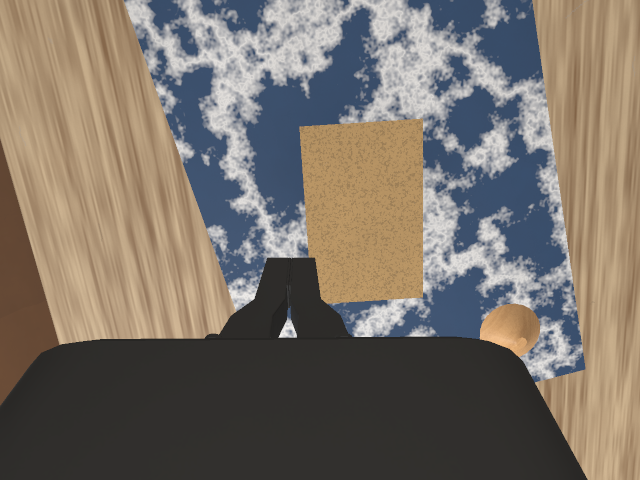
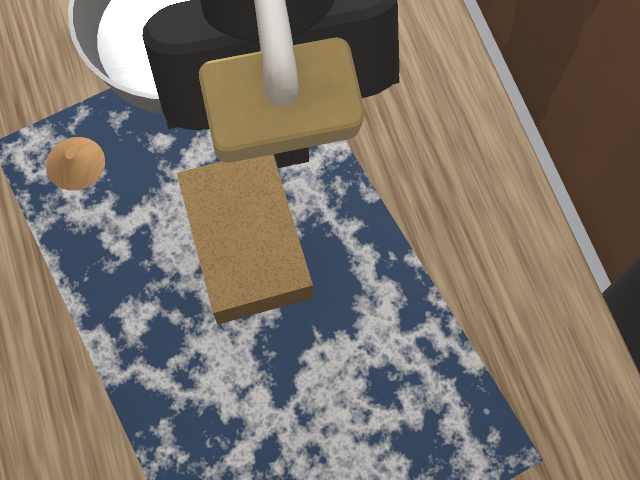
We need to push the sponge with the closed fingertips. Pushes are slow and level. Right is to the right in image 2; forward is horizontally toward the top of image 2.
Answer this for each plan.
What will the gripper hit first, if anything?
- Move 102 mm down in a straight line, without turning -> The sponge
